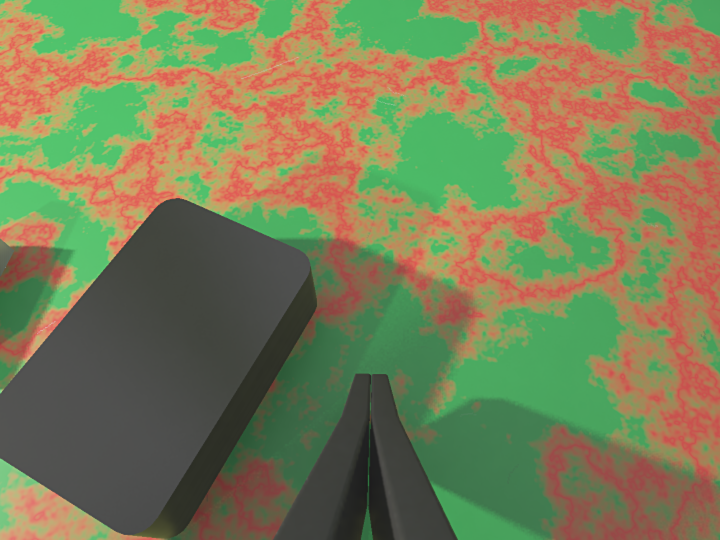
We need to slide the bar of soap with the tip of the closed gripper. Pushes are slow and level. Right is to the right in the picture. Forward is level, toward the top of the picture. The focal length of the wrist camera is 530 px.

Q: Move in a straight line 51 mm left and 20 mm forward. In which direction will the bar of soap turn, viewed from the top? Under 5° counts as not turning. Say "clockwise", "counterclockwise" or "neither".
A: counterclockwise
